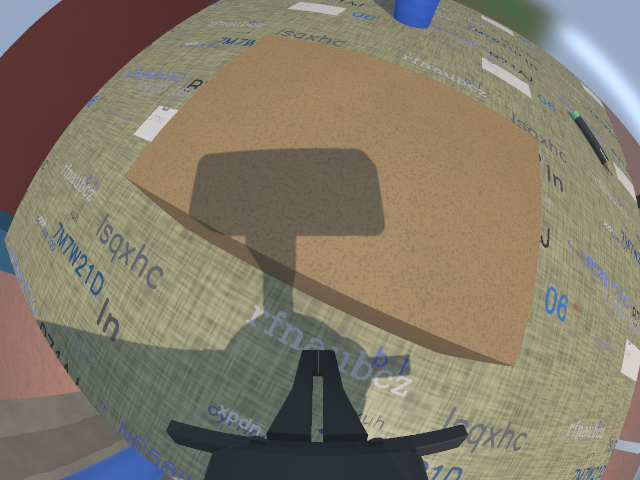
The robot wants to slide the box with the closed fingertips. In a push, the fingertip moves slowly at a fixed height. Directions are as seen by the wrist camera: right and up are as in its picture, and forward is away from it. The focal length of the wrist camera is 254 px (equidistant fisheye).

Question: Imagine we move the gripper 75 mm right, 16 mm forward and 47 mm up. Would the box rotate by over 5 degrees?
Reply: Yes.

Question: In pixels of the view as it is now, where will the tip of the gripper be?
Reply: (452, 251)

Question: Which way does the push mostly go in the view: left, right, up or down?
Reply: right

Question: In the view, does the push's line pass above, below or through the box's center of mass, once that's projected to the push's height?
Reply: Below it

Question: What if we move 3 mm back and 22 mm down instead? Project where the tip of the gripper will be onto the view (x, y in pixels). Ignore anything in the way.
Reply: (318, 393)

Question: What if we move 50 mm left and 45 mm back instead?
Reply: (173, 392)
